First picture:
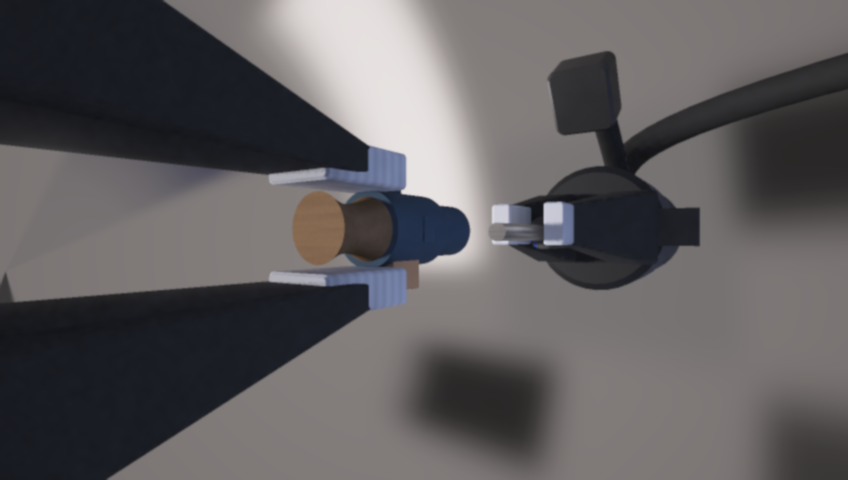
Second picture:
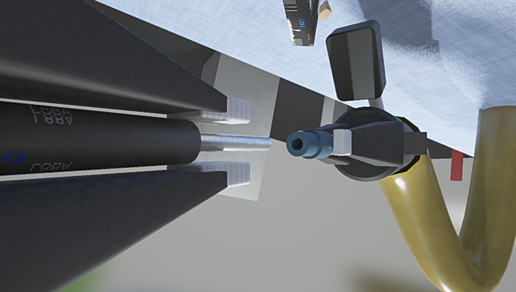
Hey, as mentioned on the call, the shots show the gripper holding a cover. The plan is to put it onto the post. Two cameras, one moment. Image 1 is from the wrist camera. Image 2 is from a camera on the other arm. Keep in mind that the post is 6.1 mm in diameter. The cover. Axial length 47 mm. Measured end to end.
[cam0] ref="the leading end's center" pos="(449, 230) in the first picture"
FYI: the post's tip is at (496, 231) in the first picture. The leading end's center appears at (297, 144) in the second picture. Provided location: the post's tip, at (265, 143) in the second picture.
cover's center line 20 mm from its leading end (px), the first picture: (405, 230)
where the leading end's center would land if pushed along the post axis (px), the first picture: (496, 231)
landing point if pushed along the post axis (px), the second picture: (265, 143)
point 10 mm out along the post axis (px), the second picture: (277, 143)
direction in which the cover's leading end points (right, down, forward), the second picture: [-0.56, 0.00, -0.83]

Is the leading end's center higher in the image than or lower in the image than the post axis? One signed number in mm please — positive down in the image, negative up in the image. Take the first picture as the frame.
0
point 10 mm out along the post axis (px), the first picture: (482, 231)
